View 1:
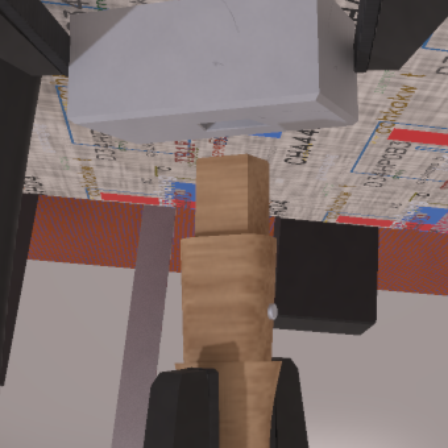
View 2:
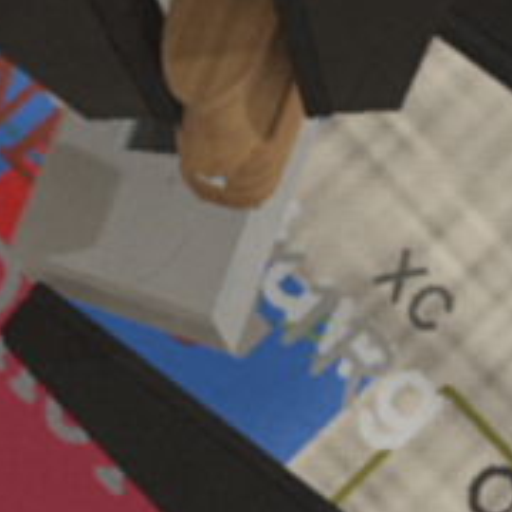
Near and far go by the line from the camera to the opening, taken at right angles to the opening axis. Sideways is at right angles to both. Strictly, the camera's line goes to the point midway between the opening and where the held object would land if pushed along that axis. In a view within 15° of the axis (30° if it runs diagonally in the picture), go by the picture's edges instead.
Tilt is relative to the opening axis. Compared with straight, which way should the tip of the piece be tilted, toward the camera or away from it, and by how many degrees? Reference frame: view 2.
Toward the camera, 3°
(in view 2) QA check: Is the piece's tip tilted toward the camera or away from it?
The tip is tilted 3° away from the camera.
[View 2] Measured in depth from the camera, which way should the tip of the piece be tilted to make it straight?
Toward the camera
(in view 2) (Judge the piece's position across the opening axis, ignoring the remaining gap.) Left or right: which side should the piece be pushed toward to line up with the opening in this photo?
left
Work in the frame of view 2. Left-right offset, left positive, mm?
-5 mm
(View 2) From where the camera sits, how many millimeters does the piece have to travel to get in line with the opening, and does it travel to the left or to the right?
5 mm, to the left
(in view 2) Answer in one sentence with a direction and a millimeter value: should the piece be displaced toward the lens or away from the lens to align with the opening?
It should be displaced 9 mm away from the lens.
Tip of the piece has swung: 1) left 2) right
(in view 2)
1
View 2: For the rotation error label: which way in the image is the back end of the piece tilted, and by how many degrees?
Right, 2°
